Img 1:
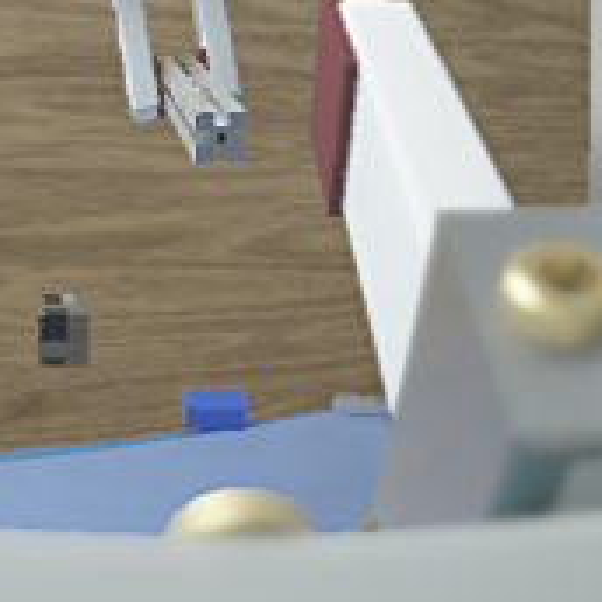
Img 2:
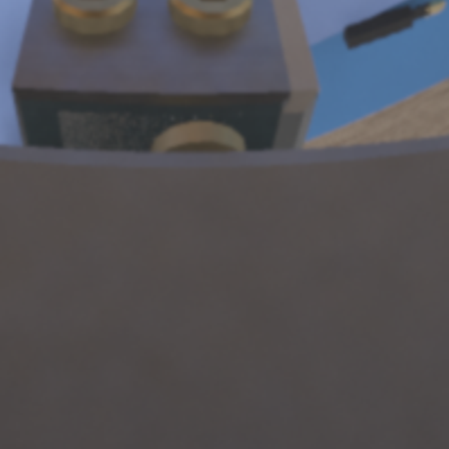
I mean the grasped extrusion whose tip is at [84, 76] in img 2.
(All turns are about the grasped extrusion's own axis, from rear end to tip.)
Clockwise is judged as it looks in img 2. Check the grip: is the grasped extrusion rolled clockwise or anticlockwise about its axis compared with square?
Anticlockwise
